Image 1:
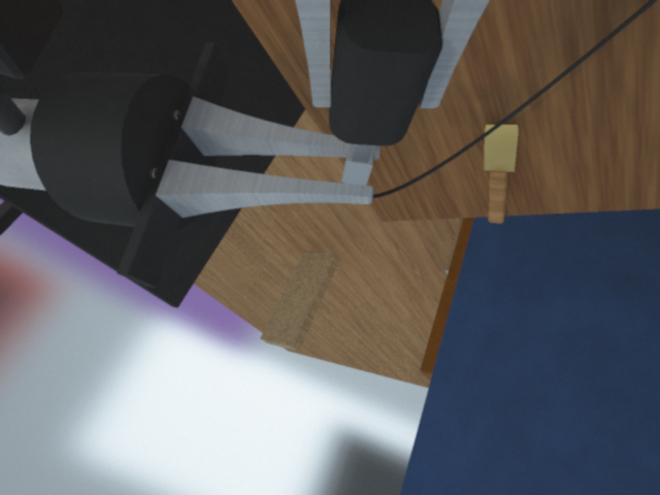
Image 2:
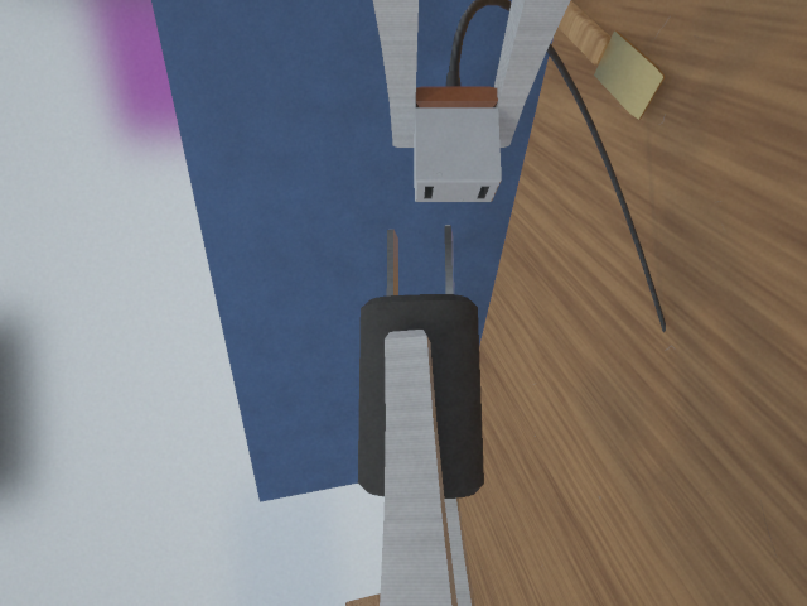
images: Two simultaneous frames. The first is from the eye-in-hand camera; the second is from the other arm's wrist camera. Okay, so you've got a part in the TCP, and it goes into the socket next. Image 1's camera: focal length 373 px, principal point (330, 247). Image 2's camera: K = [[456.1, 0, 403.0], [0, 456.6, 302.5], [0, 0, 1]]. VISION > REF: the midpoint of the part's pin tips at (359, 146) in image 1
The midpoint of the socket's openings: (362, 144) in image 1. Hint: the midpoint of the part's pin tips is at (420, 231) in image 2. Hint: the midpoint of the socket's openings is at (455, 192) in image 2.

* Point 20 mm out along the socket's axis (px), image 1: (371, 112)
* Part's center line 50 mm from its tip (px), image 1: (388, 33)
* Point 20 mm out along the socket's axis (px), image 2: (457, 275)
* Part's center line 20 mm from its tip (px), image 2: (421, 318)
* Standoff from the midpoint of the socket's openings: 10 mm
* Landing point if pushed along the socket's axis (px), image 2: (420, 190)
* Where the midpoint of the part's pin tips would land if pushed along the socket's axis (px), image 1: (356, 160)
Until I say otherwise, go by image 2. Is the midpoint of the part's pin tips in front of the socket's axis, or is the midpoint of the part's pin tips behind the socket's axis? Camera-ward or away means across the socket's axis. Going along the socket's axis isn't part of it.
In front
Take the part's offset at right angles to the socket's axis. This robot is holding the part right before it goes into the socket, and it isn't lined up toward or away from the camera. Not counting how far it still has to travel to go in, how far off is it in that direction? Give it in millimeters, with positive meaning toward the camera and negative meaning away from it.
+2 mm
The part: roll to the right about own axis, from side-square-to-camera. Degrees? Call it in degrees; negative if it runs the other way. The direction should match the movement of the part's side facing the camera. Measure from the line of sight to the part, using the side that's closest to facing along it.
-7.1
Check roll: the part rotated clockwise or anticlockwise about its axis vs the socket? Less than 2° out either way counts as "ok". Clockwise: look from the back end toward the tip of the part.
Anticlockwise
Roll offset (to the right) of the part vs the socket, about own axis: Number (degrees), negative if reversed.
-9.4
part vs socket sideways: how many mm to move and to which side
8 mm, right
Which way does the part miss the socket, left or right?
left
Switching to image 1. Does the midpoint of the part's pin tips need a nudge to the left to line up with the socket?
No
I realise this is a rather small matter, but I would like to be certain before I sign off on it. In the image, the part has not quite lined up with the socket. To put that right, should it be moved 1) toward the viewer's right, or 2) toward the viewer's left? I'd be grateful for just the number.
1
